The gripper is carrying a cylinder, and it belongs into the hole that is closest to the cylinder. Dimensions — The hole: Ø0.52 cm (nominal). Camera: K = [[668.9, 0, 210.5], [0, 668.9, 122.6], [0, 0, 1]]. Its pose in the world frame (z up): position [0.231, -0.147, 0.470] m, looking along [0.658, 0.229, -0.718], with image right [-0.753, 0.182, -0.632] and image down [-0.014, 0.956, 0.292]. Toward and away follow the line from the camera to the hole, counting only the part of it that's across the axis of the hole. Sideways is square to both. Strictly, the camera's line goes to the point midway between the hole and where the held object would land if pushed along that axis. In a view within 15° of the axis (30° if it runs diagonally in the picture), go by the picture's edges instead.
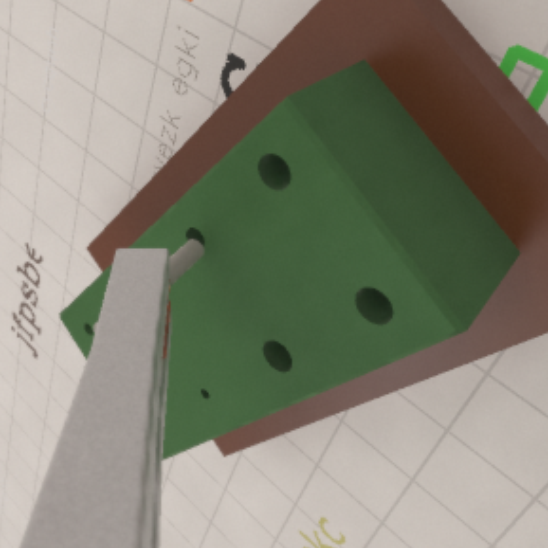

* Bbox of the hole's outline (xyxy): [186, 227, 204, 250]
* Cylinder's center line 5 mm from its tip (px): [182, 260]
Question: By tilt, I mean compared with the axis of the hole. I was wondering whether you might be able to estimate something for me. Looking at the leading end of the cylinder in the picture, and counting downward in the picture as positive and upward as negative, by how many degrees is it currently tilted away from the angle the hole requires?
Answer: -7°
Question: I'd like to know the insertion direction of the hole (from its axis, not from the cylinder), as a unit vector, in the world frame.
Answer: [0.00, 0.00, -1.00]
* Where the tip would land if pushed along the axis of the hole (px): [203, 243]
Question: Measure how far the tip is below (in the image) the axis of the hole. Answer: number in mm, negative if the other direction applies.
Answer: 1.7
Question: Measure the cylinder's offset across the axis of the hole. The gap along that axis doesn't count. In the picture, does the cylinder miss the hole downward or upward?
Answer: It misses downward in the picture.
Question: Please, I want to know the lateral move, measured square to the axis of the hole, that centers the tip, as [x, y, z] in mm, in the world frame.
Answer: [2.1, -0.7, 0.0]
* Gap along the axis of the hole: 2.2 mm
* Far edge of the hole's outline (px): [188, 243]
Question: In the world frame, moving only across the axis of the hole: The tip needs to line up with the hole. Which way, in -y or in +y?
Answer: -y
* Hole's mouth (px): [195, 238]
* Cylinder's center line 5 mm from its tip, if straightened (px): [180, 258]
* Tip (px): [196, 247]
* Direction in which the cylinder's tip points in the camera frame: [0.53, -0.36, 0.76]
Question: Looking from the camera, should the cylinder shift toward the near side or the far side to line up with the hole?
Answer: Far side
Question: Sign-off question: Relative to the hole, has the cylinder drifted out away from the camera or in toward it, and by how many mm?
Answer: In toward the camera, 1.4 mm
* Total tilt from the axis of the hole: 7°
